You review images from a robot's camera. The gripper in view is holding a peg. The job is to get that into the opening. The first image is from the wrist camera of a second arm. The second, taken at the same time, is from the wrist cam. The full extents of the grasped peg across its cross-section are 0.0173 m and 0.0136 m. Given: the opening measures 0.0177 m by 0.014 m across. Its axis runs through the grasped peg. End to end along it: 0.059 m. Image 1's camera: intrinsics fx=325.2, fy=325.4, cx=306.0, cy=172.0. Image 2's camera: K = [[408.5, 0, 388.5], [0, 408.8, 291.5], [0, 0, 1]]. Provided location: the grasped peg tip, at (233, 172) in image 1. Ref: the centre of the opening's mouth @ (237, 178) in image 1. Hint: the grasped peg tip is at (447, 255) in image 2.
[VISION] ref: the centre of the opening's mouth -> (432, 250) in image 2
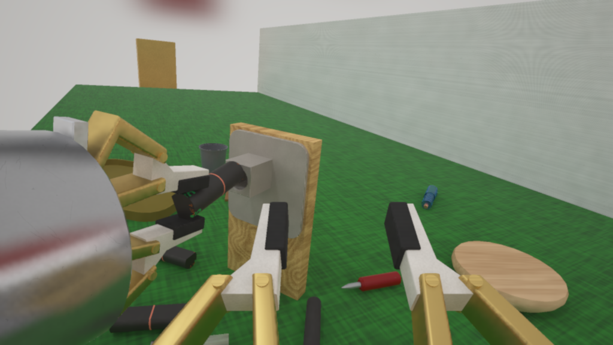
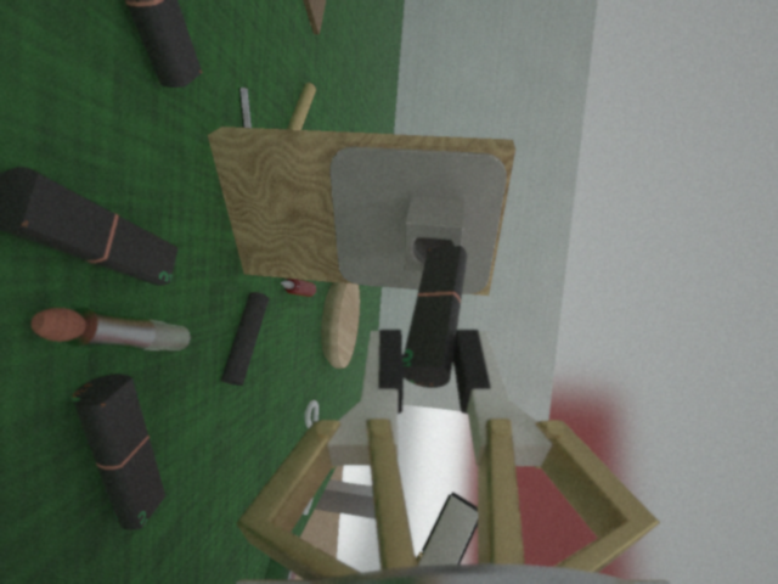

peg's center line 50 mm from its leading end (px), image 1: (191, 200)
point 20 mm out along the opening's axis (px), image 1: (218, 186)
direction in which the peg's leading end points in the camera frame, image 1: [0.31, -0.35, 0.89]
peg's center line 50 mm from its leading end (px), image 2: (429, 352)
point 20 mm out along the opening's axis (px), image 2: (429, 275)
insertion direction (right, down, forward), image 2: [0.15, -0.60, 0.79]
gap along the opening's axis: 4.2 mm
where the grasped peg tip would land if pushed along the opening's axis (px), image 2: (447, 250)
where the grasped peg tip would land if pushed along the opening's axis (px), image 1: (237, 170)

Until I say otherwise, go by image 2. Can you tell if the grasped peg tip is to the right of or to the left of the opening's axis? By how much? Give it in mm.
right, 6.4 mm

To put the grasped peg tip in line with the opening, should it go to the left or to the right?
left

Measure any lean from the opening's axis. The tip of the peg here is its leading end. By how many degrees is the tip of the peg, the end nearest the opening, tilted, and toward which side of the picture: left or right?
4° to the right

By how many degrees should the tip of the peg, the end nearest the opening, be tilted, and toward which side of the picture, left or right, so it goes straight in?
4° to the left

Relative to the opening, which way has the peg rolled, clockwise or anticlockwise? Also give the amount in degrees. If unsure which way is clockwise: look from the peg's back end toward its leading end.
anticlockwise, 16°

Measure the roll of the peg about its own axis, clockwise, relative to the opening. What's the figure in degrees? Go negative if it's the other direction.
-16

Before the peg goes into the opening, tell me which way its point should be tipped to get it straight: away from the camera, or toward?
Away

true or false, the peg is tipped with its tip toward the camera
true
